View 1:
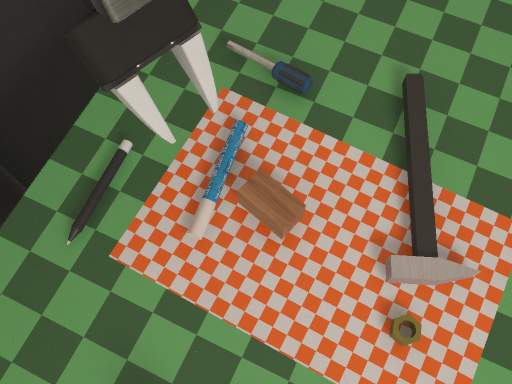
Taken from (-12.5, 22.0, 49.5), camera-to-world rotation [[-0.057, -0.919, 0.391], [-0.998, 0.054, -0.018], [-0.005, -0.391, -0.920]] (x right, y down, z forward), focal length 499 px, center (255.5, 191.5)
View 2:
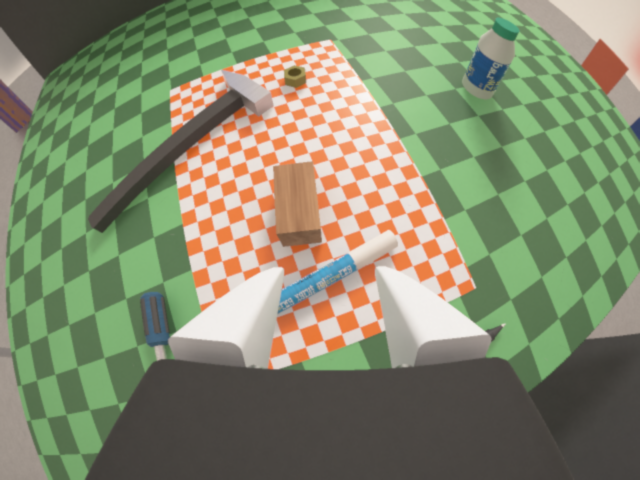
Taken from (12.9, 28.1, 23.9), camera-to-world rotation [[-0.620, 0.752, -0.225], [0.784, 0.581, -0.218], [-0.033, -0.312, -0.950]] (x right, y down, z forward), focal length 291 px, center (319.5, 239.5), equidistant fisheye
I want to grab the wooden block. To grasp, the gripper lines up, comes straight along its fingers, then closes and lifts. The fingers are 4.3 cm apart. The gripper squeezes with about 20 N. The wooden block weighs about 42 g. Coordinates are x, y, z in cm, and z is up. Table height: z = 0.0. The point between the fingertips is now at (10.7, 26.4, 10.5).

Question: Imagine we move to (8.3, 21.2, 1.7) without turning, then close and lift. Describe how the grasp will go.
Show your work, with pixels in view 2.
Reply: Open fingertips: (272, 233) and (324, 232)
Their height above the table: 1.7 cm
Way in: clear.
The fingers overlap it by 1.3 cm from their tips.
Width at the pads: 3.3 cm
Once gripped, the pads press on it head-on.
Weight: about 42 g
Center of mass: (297, 204)
The pads can hold that.
Answer: It's held firmly, and lifts cleanly.

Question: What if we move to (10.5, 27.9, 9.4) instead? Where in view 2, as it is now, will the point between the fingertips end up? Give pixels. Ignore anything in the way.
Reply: (357, 291)

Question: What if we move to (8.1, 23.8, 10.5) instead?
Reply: (321, 200)
